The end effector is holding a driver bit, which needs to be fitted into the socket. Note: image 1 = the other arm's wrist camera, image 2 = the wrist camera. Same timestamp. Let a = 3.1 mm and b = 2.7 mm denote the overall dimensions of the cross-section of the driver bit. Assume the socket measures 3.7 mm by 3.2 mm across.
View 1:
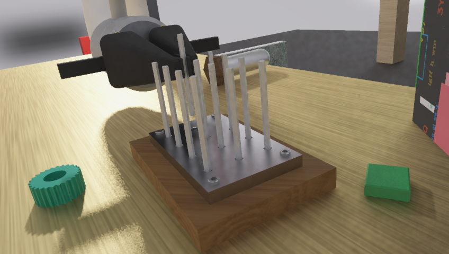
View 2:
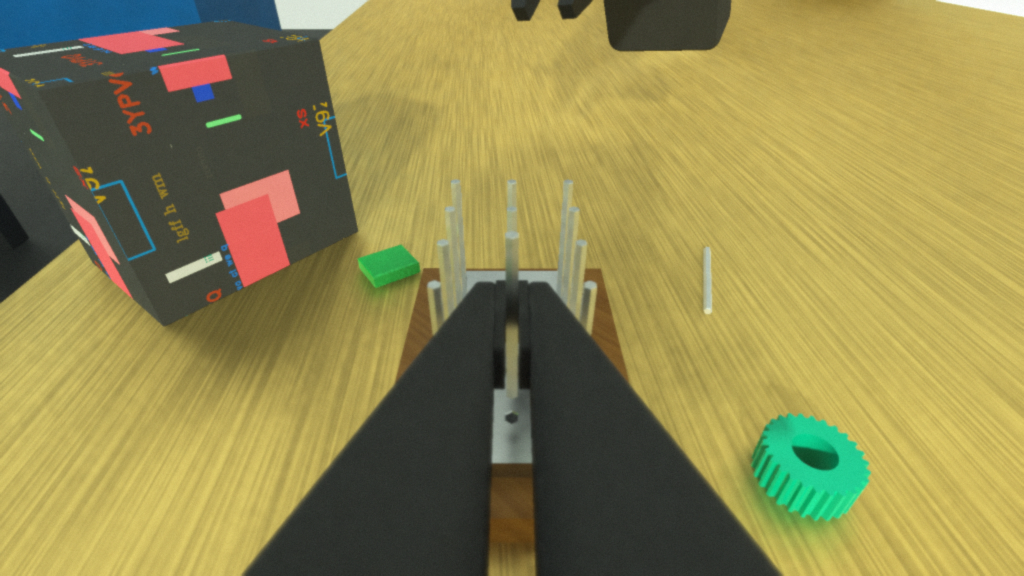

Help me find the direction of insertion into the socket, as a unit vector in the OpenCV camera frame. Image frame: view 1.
[0.11, 0.92, 0.37]
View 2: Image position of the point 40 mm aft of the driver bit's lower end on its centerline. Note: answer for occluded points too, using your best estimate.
(512, 261)
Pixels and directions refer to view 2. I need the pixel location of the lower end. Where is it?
(512, 394)
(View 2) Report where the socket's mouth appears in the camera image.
(511, 417)
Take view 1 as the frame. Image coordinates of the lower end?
(192, 115)
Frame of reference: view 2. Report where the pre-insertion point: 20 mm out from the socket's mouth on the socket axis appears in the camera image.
(511, 362)
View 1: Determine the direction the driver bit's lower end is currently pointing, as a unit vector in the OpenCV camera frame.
[0.11, 0.92, 0.37]
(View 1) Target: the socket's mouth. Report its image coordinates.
(194, 128)
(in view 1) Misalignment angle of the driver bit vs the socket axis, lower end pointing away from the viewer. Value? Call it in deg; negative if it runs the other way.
0
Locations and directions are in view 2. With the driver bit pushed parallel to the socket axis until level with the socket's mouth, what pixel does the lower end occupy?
(511, 417)
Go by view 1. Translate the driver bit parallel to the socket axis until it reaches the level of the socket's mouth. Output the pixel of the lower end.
(194, 128)
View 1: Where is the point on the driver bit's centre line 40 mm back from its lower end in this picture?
(181, 46)
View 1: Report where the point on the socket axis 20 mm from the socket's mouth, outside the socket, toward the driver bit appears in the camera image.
(189, 96)
